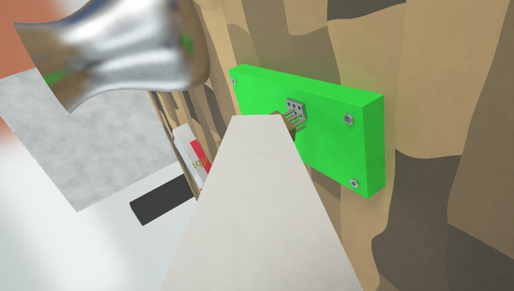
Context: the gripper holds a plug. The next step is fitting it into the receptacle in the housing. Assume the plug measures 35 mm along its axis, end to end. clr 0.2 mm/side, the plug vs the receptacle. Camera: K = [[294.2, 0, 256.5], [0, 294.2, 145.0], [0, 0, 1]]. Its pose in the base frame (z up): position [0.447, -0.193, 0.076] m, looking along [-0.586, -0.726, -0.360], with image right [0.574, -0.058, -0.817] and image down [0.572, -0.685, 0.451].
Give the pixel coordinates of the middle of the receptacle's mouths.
(294, 109)
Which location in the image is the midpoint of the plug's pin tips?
(299, 117)
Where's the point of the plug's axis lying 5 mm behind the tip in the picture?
(290, 123)
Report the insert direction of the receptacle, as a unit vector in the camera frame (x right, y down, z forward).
[0.82, -0.45, 0.36]
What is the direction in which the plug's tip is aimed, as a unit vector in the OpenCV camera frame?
[0.82, -0.46, 0.35]
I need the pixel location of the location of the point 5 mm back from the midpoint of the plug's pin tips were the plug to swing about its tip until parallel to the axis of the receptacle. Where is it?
(290, 123)
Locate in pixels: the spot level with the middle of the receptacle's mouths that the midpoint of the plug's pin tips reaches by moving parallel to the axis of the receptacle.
(306, 114)
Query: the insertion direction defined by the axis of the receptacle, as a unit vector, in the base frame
[0.00, 0.00, -1.00]
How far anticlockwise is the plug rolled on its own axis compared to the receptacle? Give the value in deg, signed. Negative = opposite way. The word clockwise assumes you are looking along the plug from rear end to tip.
-22
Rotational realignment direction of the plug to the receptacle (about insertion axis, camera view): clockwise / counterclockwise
counterclockwise
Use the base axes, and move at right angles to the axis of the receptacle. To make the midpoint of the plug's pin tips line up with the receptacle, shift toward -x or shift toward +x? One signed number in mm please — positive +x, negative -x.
-7
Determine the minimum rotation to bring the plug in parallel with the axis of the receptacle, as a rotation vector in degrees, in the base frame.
[-1, 0, 0]
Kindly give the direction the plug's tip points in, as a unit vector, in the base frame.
[0.00, 0.02, -1.00]
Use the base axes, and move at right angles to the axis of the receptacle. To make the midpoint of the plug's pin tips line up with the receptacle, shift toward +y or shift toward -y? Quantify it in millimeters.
2 mm -y
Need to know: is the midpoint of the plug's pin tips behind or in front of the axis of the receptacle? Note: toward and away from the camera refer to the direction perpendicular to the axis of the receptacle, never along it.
in front
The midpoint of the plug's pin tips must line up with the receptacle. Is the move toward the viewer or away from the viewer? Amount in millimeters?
6 mm away
